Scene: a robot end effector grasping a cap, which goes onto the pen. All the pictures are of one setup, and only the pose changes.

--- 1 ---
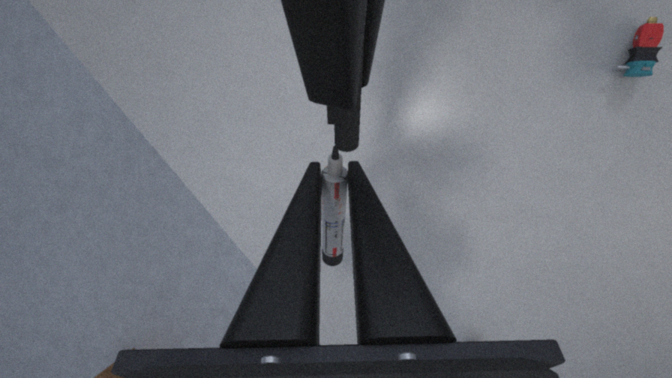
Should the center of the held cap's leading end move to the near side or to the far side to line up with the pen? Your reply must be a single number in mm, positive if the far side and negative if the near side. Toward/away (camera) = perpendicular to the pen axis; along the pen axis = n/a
2.0

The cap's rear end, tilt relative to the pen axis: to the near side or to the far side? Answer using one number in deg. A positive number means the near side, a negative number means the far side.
6

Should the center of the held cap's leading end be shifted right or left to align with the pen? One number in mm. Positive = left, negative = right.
4.4

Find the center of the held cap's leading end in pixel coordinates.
(346, 144)

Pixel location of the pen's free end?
(335, 147)

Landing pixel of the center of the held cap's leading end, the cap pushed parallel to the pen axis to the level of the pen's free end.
(346, 150)

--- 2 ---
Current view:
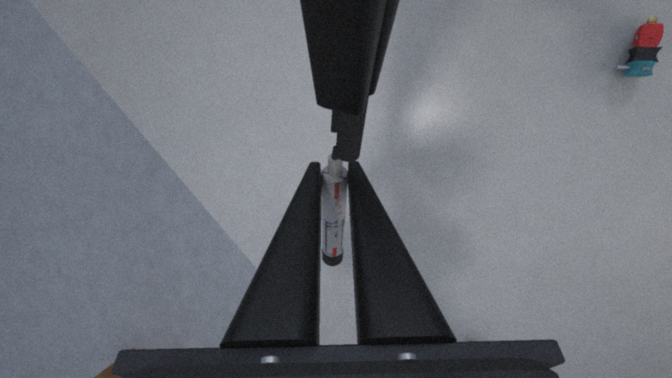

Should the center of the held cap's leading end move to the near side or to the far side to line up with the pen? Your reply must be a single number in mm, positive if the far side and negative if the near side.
6.0

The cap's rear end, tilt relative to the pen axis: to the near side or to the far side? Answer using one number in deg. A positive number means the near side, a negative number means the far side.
0

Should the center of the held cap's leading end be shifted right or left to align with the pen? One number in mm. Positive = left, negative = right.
4.8

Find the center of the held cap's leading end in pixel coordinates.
(347, 154)

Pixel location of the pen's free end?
(335, 147)

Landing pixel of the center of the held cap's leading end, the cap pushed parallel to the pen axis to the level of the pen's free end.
(347, 157)

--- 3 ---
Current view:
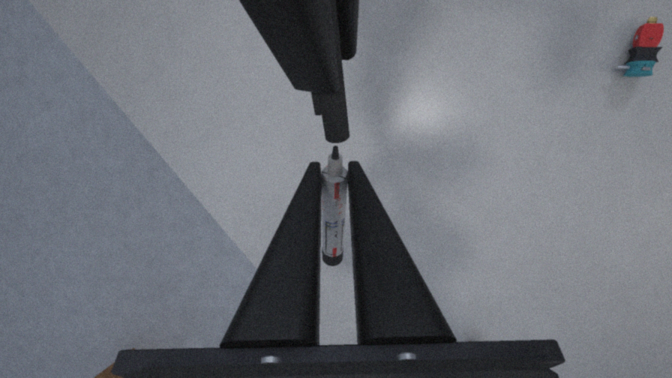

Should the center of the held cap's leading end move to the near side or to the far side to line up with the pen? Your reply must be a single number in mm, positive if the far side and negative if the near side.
2.0

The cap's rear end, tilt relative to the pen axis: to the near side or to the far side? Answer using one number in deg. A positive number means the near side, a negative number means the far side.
-6

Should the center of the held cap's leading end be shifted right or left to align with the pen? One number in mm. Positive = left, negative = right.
0.7

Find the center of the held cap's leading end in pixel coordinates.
(337, 137)

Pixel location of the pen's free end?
(335, 147)

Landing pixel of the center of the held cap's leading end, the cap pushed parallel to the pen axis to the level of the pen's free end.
(337, 150)

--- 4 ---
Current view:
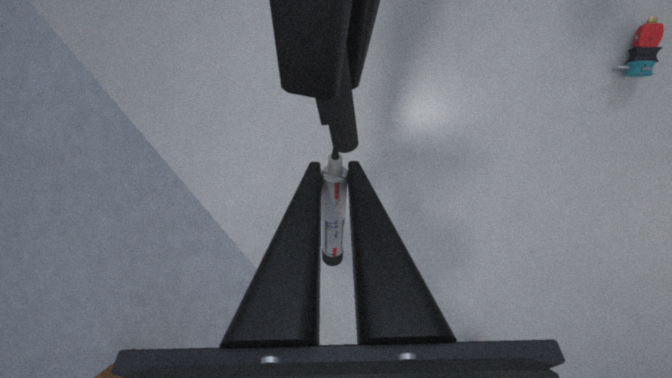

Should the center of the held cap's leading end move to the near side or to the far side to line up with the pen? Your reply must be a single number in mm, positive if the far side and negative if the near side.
8.9

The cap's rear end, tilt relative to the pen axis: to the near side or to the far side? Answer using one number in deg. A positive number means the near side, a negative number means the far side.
4

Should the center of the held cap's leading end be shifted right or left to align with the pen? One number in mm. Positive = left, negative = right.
3.8

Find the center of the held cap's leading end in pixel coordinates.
(345, 144)

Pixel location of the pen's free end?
(335, 147)

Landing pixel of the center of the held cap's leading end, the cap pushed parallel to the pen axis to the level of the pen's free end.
(344, 161)
